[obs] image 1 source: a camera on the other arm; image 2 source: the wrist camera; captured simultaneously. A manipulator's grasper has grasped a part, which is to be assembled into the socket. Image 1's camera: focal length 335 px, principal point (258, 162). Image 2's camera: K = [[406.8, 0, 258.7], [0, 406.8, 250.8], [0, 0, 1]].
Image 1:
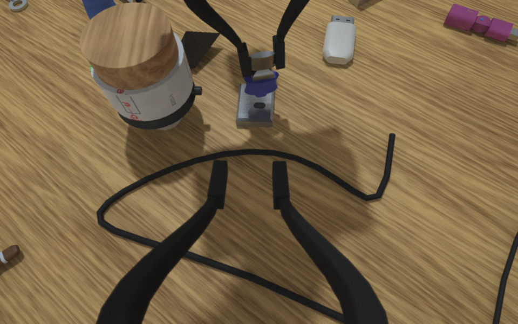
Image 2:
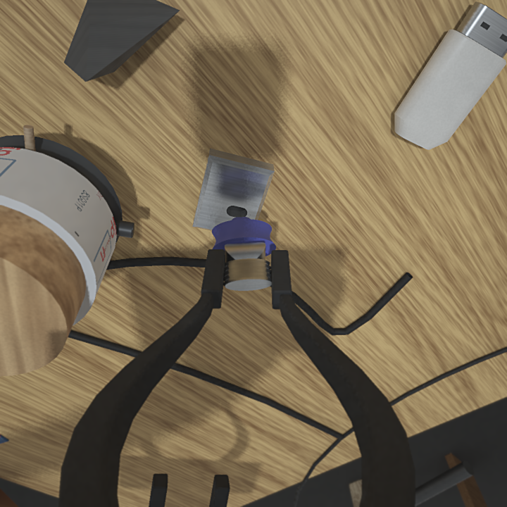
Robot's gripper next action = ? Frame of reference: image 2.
Swing the part's rear end 3 degrees to the left, pivoting on its tip. Turn it 16 degrees clockwise, as seen from its rear end. Shift the part 1.7 mm to the left and 1.7 mm further from the camera. Then slide it straight in.
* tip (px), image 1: (260, 94)
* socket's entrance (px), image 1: (259, 105)
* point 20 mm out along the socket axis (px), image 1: (258, 88)
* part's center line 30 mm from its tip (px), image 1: (262, 65)
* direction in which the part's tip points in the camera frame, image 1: [-0.02, 0.46, 0.89]
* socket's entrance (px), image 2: (236, 212)
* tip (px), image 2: (240, 222)
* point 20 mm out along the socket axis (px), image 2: (237, 237)
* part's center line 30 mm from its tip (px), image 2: (246, 267)
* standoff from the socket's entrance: 10.9 mm
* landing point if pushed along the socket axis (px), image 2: (240, 208)
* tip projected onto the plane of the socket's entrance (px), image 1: (261, 103)
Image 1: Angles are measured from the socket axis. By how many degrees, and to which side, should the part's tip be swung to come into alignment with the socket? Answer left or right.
3 degrees, right
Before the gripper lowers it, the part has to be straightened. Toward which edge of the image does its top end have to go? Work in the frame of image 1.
Left
